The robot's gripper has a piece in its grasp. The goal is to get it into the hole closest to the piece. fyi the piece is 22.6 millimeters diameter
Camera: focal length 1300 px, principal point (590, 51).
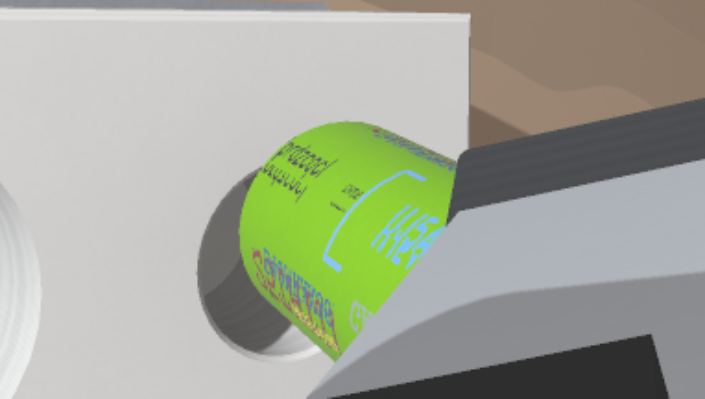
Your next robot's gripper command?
Swing the piece's tail end 8 degrees toward the top of the picture and 8 degrees to the far side, pivoting on its tip. Shift the piece 6 mm toward the bottom of the picture and 6 mm to the far side. Then guide it straight in.
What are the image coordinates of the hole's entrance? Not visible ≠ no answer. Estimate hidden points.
(293, 259)
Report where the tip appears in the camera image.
(334, 218)
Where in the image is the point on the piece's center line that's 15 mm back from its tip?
(387, 252)
